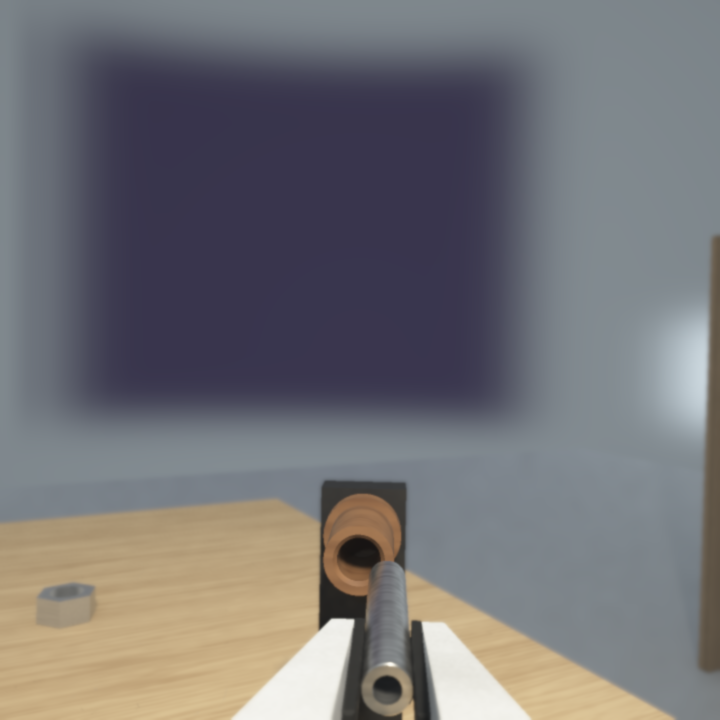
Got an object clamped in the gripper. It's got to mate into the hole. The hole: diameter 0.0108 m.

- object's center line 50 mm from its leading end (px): (387, 684)
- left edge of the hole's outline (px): (336, 558)

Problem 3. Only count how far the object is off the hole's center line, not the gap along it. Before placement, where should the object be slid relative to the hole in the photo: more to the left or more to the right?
It should be slid more to the left.

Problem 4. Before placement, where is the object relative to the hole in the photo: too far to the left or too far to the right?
It's too far to the right.
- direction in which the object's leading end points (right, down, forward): [0.04, -0.03, 1.00]
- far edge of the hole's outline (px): (356, 582)
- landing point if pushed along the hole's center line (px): (387, 564)

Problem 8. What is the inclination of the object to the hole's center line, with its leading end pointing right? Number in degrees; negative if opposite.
0

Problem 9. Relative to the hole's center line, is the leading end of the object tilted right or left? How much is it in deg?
0°
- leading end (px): (387, 579)
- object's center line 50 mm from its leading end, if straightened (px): (385, 681)
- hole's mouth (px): (358, 560)
